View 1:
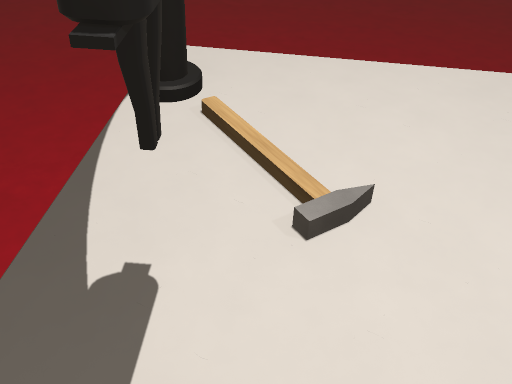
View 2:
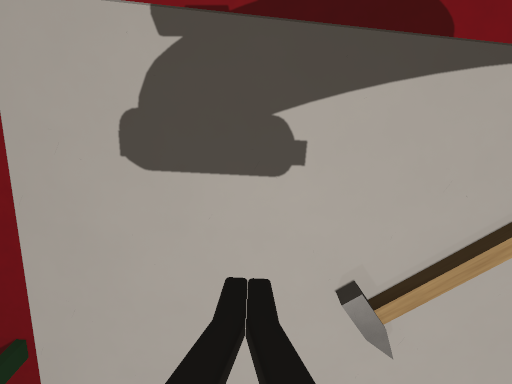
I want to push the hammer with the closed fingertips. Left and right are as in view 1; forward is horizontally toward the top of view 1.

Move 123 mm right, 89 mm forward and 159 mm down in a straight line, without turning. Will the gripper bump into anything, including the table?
Yes.
